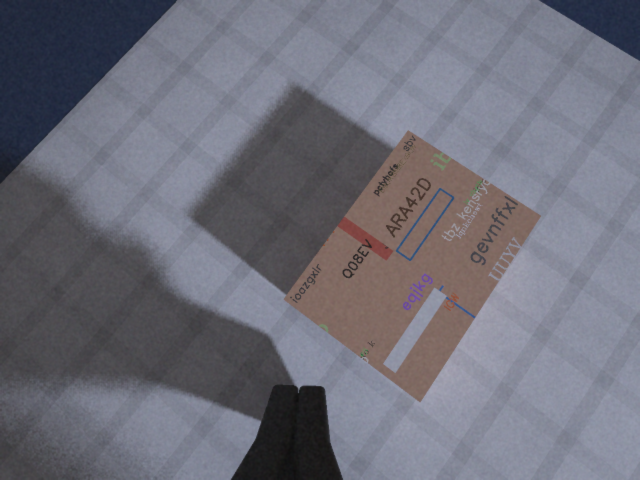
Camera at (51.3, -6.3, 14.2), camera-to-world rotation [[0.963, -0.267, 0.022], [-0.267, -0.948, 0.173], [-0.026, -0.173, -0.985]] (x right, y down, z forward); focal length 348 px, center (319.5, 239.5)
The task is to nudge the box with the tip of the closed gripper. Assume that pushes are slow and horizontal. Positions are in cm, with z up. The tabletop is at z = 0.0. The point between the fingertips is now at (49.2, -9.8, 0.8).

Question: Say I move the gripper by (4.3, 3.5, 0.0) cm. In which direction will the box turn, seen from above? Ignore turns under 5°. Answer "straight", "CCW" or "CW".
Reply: straight

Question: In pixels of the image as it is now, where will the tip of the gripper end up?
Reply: (385, 284)

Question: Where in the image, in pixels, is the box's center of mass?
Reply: (404, 261)
